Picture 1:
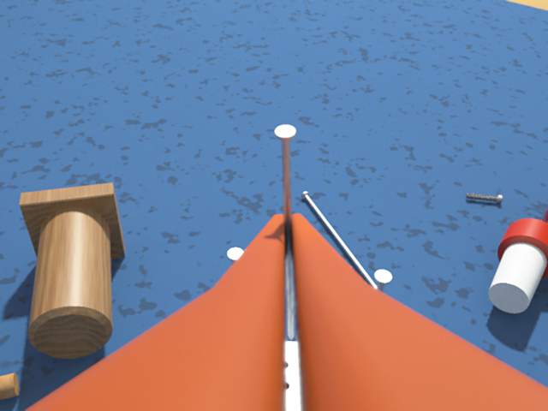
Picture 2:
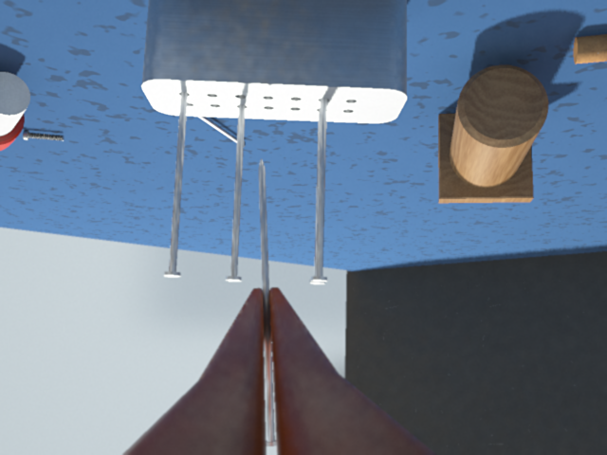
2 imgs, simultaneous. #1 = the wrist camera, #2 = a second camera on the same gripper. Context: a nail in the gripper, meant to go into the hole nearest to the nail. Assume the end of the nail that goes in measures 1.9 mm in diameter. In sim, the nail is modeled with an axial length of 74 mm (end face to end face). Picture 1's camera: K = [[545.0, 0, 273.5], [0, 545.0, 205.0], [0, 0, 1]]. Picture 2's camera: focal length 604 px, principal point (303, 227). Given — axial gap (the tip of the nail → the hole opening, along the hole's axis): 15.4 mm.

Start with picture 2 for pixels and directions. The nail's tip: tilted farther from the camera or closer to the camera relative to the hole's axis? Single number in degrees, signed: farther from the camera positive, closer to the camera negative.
3.2
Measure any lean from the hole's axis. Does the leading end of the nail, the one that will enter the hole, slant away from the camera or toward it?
away
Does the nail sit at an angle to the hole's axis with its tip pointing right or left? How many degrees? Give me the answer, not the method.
Left, 4.2 deg
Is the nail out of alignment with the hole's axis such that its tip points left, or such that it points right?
Left
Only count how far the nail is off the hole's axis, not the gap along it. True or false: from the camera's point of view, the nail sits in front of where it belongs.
True
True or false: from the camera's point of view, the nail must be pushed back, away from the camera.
True
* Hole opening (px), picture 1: (284, 364)
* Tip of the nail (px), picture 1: (291, 339)
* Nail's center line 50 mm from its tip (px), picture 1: (287, 216)
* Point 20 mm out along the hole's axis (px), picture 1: (287, 324)
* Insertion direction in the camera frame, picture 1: [-0.04, 0.78, 0.63]
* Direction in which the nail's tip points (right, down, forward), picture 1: [0.04, 0.74, 0.67]
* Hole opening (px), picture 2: (268, 107)
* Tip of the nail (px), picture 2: (261, 158)
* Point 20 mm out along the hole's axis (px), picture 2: (265, 177)
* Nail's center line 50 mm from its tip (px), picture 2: (267, 345)
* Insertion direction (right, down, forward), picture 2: [0.03, -0.98, 0.17]
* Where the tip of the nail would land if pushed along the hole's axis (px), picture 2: (263, 105)
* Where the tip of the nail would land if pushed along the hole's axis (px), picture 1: (288, 370)
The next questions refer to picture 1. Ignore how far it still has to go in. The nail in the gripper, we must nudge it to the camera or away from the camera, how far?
Away from the camera, 1.8 mm.
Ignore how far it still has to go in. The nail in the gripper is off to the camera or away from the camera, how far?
To the camera, 1.8 mm.
